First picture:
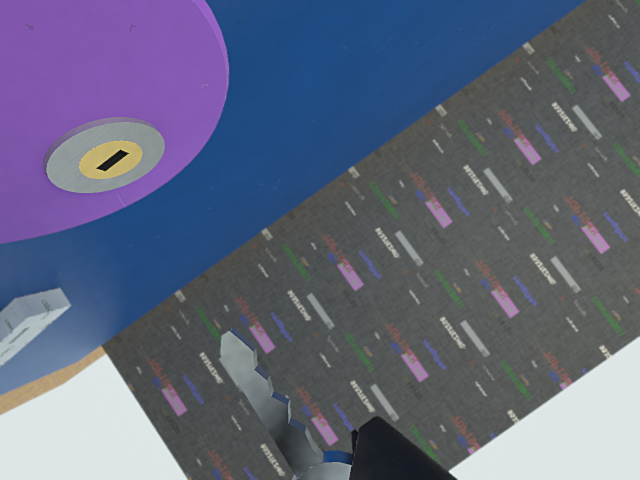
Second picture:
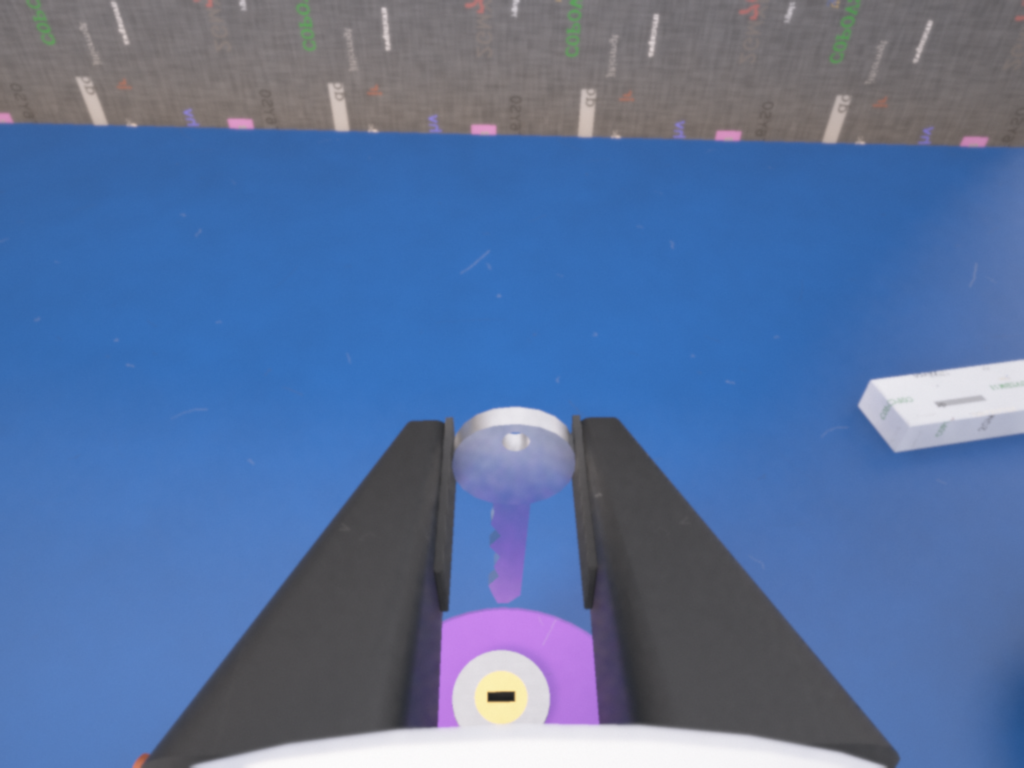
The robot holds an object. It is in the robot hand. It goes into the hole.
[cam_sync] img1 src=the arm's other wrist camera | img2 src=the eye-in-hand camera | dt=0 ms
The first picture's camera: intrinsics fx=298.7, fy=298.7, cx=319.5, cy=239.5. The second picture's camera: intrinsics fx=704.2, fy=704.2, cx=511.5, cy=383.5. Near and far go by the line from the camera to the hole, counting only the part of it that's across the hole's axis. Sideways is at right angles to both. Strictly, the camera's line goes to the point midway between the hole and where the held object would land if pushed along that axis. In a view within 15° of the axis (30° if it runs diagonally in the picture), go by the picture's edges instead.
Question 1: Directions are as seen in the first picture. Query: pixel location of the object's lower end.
(227, 331)
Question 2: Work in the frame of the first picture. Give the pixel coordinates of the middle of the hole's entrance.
(112, 160)
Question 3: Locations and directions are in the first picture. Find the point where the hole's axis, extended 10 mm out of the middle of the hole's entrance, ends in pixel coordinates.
(138, 198)
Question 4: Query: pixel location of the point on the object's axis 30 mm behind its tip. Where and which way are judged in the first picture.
(306, 458)
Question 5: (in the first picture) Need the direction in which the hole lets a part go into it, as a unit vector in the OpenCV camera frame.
[-0.58, -0.81, 0.05]
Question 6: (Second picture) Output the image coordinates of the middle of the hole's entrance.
(501, 696)
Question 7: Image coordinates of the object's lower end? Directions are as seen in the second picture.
(502, 597)
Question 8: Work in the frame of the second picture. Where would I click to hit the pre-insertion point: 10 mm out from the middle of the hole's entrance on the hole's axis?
(501, 677)
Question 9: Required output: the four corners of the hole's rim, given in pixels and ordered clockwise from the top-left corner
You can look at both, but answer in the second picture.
(486, 691), (515, 690), (515, 702), (486, 702)
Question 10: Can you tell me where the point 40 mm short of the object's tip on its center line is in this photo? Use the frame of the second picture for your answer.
(513, 459)
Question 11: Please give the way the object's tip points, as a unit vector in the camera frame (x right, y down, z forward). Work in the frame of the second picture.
[-0.05, 0.73, 0.68]
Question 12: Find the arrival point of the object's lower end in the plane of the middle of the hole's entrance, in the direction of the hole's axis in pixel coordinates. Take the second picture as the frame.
(501, 697)
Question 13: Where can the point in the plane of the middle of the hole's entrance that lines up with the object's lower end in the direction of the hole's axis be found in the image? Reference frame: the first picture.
(111, 160)
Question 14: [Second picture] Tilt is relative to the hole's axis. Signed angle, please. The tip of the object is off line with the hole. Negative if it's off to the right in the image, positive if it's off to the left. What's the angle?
2°
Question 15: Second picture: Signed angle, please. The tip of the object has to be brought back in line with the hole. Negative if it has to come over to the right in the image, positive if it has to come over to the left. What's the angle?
-2°
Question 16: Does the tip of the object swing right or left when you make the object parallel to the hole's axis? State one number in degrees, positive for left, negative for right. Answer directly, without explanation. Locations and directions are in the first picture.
2
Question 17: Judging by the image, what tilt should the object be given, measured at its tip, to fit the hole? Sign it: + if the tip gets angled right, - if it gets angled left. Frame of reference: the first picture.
-2°
